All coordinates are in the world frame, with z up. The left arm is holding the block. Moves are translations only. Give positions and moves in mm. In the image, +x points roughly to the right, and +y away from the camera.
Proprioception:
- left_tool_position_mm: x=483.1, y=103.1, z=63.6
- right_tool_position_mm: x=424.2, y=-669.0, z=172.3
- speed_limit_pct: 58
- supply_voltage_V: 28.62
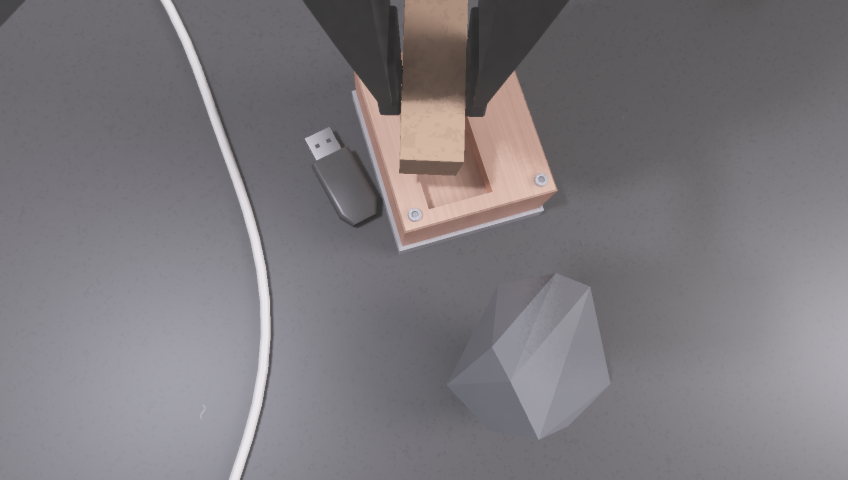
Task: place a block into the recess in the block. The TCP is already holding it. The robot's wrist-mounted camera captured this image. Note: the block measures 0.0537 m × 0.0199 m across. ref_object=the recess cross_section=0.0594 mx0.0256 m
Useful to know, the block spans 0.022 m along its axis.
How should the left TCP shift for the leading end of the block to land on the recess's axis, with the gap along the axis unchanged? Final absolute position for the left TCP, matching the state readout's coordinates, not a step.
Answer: x=488.0, y=100.7, z=63.6
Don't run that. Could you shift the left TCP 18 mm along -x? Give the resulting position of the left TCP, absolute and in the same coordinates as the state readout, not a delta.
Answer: x=465.1, y=103.1, z=63.6
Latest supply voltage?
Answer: 28.62 V
